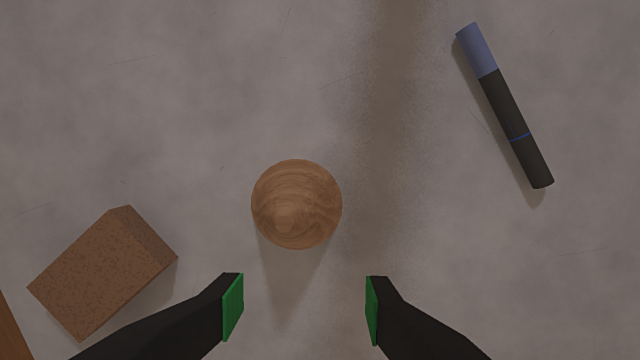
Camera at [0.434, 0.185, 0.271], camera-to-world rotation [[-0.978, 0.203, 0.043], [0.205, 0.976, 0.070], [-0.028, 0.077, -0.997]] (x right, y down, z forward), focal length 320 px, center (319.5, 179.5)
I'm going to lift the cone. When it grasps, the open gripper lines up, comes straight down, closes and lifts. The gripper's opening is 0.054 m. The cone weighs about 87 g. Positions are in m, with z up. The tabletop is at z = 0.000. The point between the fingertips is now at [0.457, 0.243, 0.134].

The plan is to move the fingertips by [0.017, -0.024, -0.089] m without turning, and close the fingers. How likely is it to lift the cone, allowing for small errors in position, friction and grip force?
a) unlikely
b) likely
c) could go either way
c
